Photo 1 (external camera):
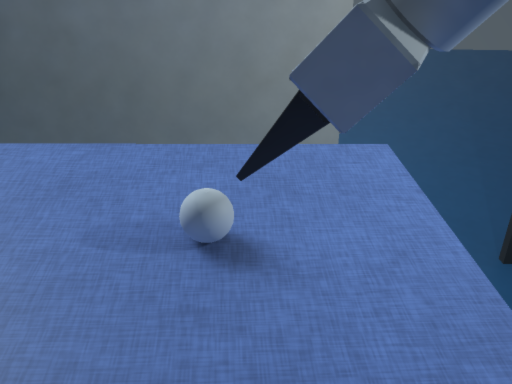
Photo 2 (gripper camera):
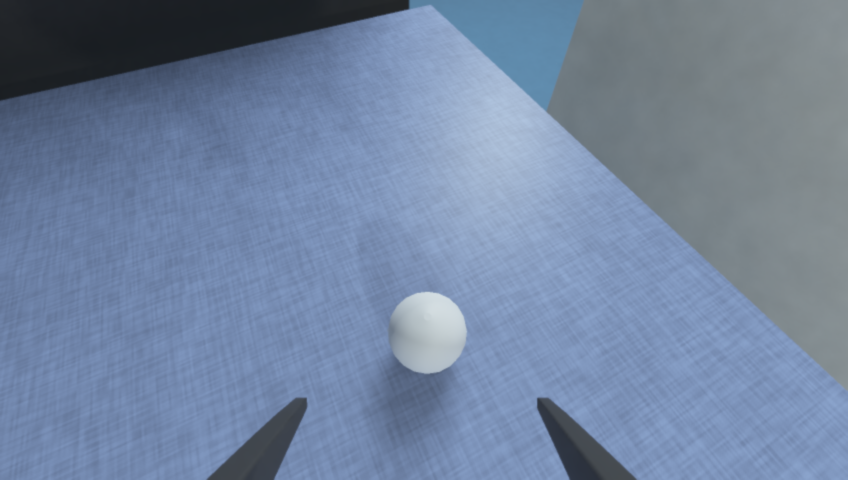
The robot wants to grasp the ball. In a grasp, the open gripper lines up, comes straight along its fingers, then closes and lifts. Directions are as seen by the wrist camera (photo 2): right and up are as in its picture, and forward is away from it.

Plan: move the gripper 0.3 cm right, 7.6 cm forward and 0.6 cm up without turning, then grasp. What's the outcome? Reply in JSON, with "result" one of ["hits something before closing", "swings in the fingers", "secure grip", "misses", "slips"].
{"result": "secure grip"}

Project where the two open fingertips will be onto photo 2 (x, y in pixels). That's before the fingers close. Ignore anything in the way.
(357, 330) and (500, 330)

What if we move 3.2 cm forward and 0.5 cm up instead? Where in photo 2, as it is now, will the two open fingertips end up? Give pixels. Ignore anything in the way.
(331, 356) and (513, 356)

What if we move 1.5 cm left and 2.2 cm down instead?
(263, 463) and (493, 463)

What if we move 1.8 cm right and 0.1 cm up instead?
(357, 400) and (587, 400)

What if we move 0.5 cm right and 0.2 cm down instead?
(322, 408) and (551, 408)

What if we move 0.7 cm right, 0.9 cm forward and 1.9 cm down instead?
(334, 440) and (547, 440)

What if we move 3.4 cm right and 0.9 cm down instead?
(403, 427) and (633, 427)

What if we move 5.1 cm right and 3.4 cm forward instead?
(446, 367) and (626, 367)

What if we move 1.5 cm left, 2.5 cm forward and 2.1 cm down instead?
(291, 425) and (482, 425)
